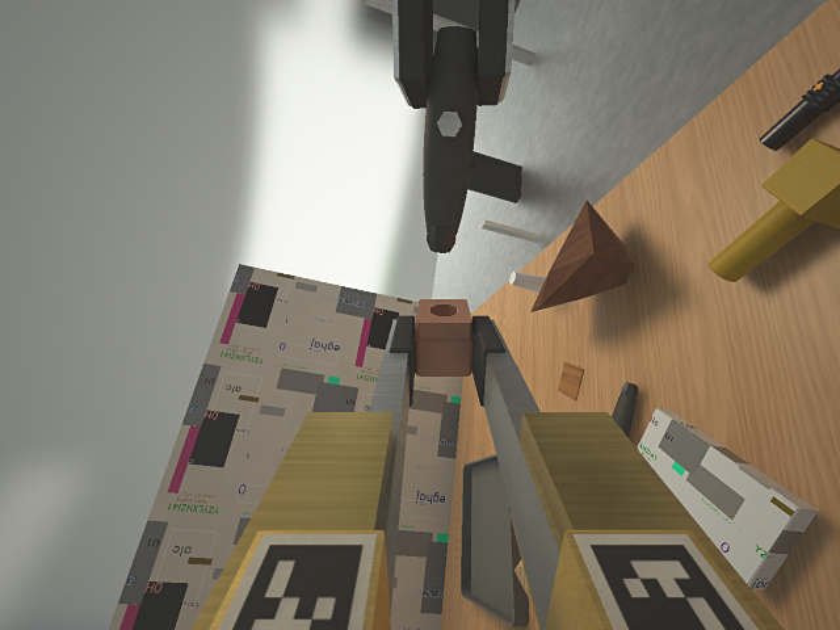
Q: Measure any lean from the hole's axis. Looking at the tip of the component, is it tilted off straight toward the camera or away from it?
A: Toward
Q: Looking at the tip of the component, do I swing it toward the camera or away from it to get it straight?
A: Away
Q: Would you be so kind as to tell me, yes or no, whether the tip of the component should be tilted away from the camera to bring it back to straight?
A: Yes
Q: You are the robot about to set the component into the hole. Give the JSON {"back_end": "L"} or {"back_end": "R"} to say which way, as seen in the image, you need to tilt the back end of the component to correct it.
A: {"back_end": "L"}
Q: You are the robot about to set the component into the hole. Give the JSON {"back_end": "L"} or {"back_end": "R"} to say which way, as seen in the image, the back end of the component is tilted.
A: {"back_end": "R"}
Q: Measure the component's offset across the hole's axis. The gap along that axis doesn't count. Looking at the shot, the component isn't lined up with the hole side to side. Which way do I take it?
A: Right
